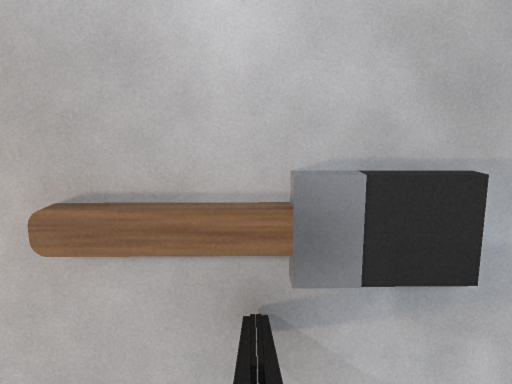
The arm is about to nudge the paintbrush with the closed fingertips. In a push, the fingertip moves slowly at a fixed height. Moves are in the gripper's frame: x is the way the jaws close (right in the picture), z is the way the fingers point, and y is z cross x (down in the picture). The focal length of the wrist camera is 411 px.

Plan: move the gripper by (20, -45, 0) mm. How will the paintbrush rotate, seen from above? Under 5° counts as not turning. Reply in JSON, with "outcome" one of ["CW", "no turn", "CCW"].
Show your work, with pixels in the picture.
The push goes from (255, 326) to (304, 216).
In the picture, it goes mostly up.
The center of mass is at (296, 228).
The push's line passes through the center of mass.
Pushing up, through the center of mass, slides it with almost no turn.
Answer: {"outcome": "no turn"}

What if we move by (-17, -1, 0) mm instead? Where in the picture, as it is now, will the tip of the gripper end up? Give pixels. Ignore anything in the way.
(213, 325)

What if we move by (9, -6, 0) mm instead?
(278, 311)
